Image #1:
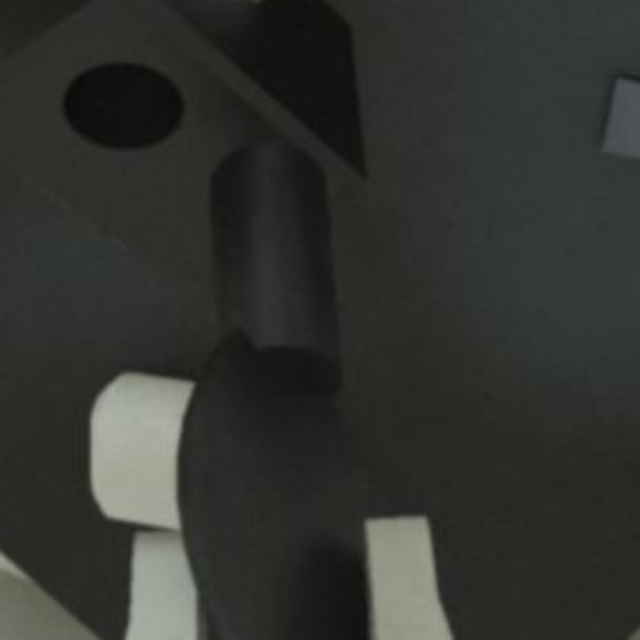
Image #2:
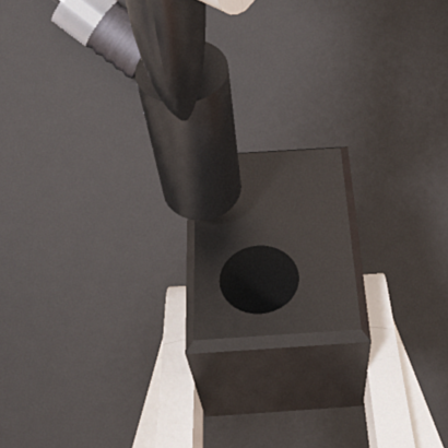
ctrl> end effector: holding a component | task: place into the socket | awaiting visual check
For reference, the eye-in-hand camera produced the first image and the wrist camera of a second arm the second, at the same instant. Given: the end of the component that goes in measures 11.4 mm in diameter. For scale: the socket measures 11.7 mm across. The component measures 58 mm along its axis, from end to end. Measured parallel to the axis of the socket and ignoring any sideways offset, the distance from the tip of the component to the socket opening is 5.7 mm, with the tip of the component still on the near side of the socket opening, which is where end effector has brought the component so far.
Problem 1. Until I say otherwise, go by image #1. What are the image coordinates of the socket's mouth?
x=123, y=107
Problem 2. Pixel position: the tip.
x=267, y=181
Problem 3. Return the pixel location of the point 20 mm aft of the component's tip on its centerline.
x=276, y=346
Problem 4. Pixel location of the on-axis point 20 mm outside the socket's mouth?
x=121, y=265
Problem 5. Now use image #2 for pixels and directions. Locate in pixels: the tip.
x=202, y=190
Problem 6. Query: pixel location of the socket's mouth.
x=259, y=278
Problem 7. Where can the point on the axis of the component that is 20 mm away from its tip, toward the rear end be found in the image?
x=186, y=93
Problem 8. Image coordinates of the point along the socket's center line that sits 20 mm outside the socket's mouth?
x=249, y=196
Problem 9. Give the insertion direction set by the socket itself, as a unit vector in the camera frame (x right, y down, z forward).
[0.00, 0.54, 0.84]
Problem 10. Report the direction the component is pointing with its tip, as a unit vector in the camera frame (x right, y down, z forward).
[-0.01, 0.56, 0.83]
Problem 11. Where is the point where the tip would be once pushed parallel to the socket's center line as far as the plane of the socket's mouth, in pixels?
x=207, y=213
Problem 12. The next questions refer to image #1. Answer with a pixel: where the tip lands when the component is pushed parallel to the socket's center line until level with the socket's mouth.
x=265, y=139
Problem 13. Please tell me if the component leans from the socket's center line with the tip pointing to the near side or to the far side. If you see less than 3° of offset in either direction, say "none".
none
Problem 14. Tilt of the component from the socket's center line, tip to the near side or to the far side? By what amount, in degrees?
1° to the near side
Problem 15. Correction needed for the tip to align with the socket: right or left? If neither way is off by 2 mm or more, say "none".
left
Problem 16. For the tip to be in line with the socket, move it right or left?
left
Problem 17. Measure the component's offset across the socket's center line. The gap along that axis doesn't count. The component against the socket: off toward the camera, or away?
away
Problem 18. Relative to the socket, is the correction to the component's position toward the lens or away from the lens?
Toward the lens
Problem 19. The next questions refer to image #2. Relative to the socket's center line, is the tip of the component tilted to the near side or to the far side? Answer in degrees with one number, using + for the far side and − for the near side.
-1
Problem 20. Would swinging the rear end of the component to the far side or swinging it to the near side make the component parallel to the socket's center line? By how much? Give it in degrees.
1° to the near side
